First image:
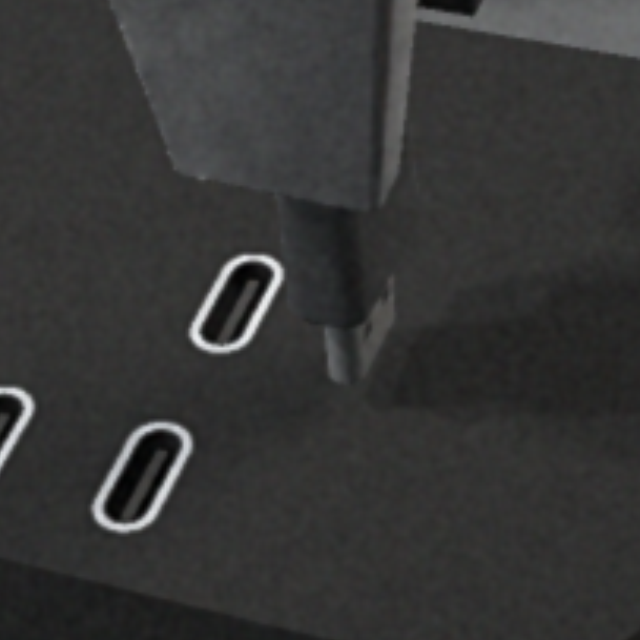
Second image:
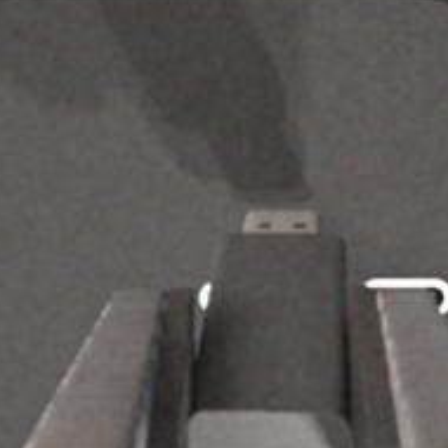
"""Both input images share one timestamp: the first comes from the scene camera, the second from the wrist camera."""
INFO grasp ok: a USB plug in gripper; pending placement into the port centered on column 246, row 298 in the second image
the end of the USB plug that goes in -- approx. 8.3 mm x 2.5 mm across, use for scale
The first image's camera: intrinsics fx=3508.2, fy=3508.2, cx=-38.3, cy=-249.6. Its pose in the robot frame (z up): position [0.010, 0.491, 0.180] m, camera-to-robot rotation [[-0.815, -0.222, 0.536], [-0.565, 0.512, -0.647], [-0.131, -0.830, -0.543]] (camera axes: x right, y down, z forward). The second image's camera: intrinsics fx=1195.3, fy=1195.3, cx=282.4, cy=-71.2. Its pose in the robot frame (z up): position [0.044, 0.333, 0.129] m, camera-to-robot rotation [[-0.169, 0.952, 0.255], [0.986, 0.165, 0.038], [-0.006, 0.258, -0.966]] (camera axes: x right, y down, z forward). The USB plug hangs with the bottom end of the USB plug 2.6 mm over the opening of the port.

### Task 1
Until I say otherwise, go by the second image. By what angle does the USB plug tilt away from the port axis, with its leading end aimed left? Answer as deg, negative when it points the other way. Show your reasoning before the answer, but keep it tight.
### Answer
Leading end at [283, 220]
30 mm back along its center line: [271, 405]
If it were straight, that would be at [282, 401]
The difference has a component of 10.9 px left
At about 12.22 px/mm, that's 10.9 / 12.22 = 0.9 mm
Its tail end leans asin(0.9 / 30) = 2° that way, so its leading end points right
Answer: -2

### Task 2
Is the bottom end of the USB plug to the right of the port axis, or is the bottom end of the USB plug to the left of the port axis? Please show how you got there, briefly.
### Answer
Leading end at [283, 220], port at [246, 298]
Gap along the axis ≈ 2.6 mm
Pushed straight in, it lands at [284, 208]
Its miss has a component of 33.6 px right
Scale that way ≈ 9.15 px/mm
Offset = 33.6 / 9.15 = 3.7 mm
Answer: Right

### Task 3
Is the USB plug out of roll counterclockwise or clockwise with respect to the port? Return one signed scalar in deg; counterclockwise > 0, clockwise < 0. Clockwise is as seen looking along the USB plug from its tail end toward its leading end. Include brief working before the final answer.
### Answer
Across its leading end, its midline runs from [245, 219] to [322, 220]
Matched to the port, that would run from [245, 219] to [322, 220]
So it's rolled about 0°
Answer: 0

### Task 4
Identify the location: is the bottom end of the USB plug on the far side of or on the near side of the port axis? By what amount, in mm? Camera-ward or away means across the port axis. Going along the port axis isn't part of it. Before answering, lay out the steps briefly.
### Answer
The second image: leading end at [283, 220], port at [246, 298]
The first image: leading end at [362, 346], port at [237, 303]
Let g be the gap along the axis, d the offset away from the second image's camera, and s the offset to the right in the second image
s ≈ 3.7 mm
In the second image it looks -8.1 mm out along the axis: 0.53 g + 0.85 d - 0.02 s = -8.1
In the first image it looks 8.1 mm across the axis (right is positive): -0.88 d - 0.47 s = 8.1
Solving: g = 2.8 mm, d = -11.2 mm
Answer: 11.2 mm to the near side

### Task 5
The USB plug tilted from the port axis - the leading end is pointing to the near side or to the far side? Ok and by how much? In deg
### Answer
1 degree to the near side

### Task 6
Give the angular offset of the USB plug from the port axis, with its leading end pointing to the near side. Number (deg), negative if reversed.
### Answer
1

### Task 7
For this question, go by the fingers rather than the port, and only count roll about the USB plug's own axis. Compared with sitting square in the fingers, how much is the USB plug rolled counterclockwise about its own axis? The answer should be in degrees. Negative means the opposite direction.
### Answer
0
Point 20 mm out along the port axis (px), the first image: [210, 81]
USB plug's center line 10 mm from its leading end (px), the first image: [351, 231]
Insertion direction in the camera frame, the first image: [0.13, 0.83, 0.54]
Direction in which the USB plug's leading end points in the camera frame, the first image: [0.13, 0.85, 0.52]
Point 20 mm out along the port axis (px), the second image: [239, 415]
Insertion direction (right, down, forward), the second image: [0.01, -0.26, 0.97]
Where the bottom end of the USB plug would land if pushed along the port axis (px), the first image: [365, 374]
